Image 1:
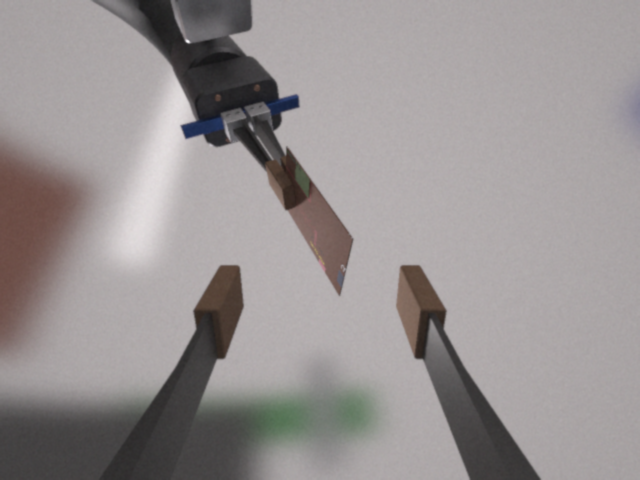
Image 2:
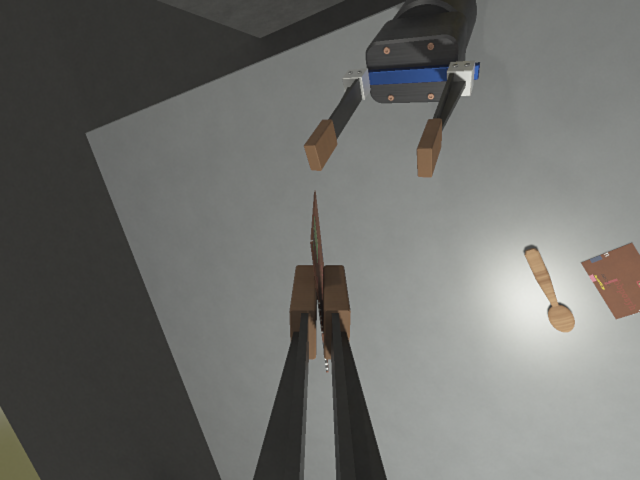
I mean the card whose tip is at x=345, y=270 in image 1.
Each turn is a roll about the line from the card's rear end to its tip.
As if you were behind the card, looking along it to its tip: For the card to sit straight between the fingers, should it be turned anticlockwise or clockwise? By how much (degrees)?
Clockwise, 6°
